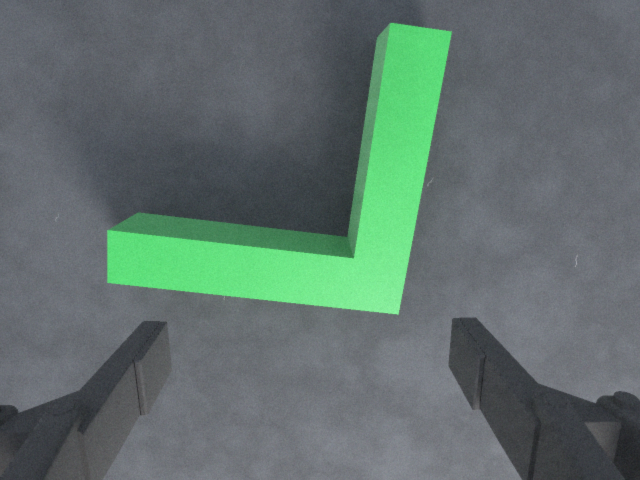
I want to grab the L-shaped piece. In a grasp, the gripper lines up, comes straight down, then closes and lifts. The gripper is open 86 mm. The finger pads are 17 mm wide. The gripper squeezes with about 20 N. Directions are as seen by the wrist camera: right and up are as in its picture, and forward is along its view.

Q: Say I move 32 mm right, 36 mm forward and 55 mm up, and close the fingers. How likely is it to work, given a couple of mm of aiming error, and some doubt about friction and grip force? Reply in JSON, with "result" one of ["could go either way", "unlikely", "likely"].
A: {"result": "could go either way"}

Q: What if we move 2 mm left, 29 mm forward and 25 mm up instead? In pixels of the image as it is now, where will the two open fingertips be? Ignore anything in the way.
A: [189, 258] and [420, 256]

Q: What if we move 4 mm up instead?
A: [170, 332] and [449, 328]
